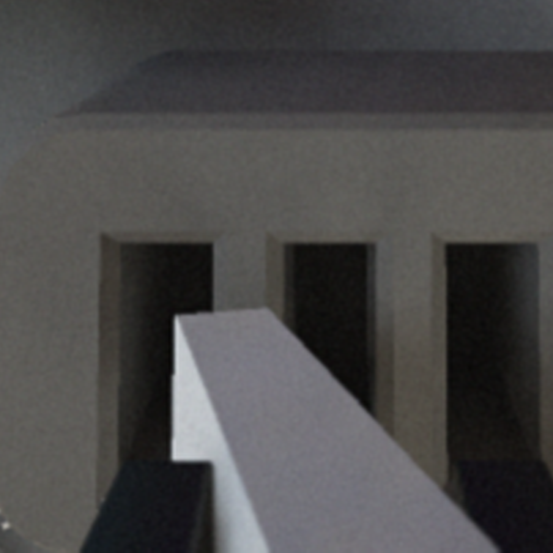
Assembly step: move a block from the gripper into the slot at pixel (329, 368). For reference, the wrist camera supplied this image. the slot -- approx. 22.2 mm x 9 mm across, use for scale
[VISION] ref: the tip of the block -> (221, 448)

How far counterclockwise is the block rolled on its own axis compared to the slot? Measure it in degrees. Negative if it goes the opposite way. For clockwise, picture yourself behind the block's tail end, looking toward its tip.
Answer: 0

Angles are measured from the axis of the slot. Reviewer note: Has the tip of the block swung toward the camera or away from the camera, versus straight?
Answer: The tip has swung 15° away from the camera.

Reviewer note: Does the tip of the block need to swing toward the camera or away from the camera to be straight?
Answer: The tip needs to swing 15° toward the camera.

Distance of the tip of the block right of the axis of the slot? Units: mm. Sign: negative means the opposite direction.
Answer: -8.7

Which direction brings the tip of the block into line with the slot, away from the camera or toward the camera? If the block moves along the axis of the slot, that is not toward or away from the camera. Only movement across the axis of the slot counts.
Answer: toward

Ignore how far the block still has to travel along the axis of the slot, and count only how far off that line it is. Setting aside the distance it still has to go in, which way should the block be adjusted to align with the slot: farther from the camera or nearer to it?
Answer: Nearer
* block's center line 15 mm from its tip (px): (249, 525)

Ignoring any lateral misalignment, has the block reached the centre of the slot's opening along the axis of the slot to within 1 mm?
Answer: no

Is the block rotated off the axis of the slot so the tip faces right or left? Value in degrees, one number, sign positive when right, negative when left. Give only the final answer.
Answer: -13

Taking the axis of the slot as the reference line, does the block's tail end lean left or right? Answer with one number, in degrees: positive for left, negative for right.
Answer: -13
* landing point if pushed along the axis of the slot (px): (231, 402)
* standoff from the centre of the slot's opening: 7.1 mm
